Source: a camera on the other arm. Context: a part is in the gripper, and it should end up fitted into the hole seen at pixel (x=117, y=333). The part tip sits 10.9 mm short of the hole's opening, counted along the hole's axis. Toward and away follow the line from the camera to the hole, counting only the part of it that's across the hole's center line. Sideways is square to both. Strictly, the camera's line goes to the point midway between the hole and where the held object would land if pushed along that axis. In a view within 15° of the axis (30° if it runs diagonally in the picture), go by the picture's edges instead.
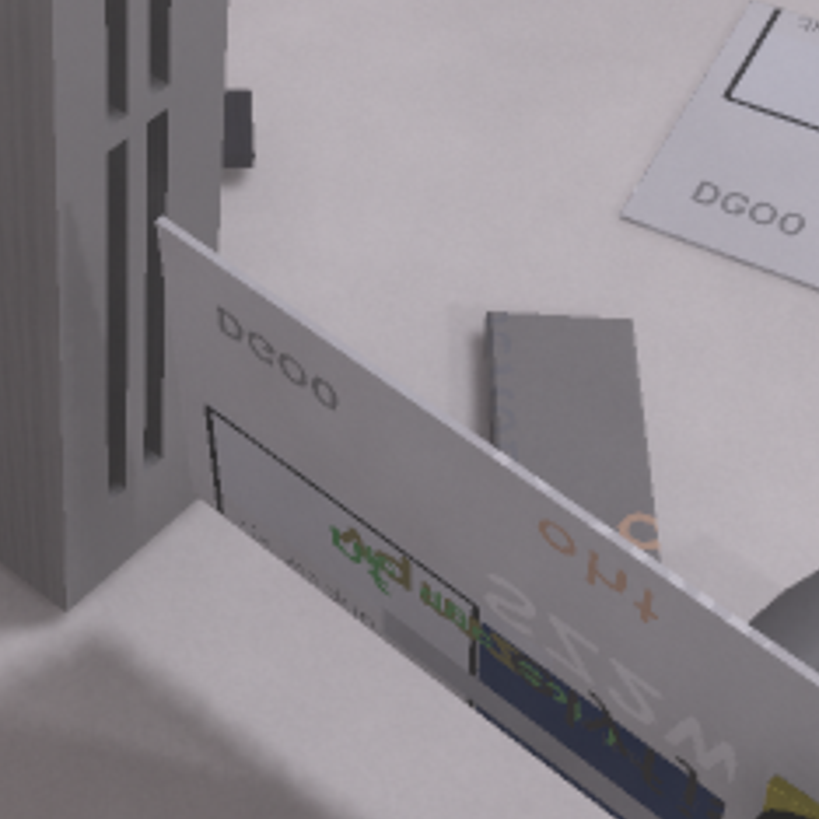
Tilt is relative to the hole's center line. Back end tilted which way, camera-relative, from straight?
Away from the camera.
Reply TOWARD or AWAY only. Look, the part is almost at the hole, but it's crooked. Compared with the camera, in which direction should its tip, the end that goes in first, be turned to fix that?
AWAY
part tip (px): (177, 364)
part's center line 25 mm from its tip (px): (364, 502)
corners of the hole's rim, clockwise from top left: (106, 153), (127, 137), (126, 488), (107, 504)
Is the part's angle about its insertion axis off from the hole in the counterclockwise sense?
Yes.
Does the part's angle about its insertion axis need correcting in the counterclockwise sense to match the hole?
No.
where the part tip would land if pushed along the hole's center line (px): (101, 313)
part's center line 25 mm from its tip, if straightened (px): (367, 492)
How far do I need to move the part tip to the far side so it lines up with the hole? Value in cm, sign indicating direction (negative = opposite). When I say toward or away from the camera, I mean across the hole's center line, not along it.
0.56
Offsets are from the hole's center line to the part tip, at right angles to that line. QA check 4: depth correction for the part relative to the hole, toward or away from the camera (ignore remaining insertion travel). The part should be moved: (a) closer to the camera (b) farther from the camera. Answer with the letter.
b
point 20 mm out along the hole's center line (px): (257, 428)
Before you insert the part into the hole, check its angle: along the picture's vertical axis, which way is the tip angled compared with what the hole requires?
Up
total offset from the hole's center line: 0.57 cm
